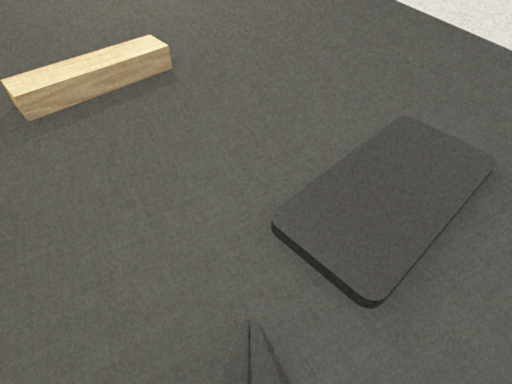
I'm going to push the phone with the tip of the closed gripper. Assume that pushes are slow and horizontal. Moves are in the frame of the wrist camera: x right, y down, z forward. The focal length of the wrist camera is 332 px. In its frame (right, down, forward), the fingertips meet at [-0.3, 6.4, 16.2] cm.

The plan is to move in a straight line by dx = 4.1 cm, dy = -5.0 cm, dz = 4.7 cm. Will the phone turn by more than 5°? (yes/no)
yes
